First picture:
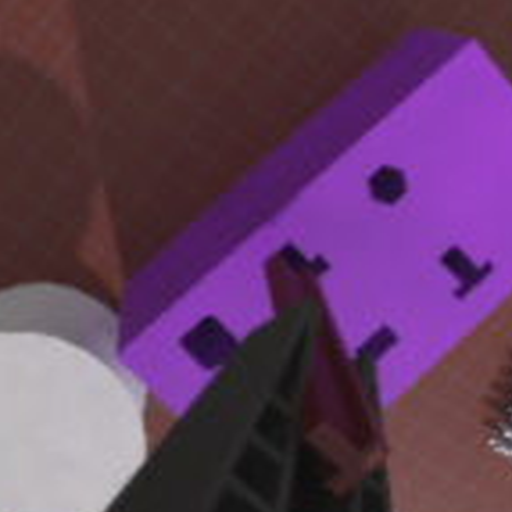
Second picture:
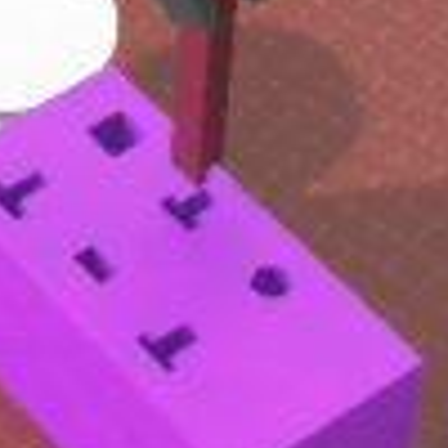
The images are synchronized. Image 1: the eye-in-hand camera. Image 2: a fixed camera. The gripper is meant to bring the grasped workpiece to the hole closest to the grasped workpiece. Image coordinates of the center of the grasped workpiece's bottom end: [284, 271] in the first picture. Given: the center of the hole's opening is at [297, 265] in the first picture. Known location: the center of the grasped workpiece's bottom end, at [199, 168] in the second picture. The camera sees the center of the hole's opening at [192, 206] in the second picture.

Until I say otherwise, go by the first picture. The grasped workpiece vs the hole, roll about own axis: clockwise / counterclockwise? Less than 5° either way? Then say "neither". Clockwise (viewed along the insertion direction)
neither
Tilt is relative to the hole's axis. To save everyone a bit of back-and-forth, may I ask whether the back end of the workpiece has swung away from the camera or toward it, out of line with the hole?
Toward
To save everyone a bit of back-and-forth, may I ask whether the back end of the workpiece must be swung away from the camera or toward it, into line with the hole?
Away
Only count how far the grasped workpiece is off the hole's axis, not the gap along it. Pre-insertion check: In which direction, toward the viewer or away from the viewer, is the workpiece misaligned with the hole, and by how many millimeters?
Toward the viewer, 2 mm
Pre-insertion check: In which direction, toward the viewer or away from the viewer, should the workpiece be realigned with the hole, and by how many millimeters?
Away from the viewer, 2 mm
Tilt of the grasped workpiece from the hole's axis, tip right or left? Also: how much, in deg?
Right, 2°
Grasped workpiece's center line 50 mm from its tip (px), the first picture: [311, 366]
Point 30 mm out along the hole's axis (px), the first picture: [320, 314]
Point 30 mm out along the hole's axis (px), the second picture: [197, 107]
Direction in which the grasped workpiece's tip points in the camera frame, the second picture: [0.02, 0.61, 0.79]
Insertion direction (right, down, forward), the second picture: [0.05, 0.58, 0.81]
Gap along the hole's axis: 0.008 m
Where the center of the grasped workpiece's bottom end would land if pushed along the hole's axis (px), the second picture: [198, 192]
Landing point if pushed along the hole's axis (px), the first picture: [279, 260]
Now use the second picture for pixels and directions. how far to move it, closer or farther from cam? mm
closer, 4 mm
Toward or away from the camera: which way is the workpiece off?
Away from the camera
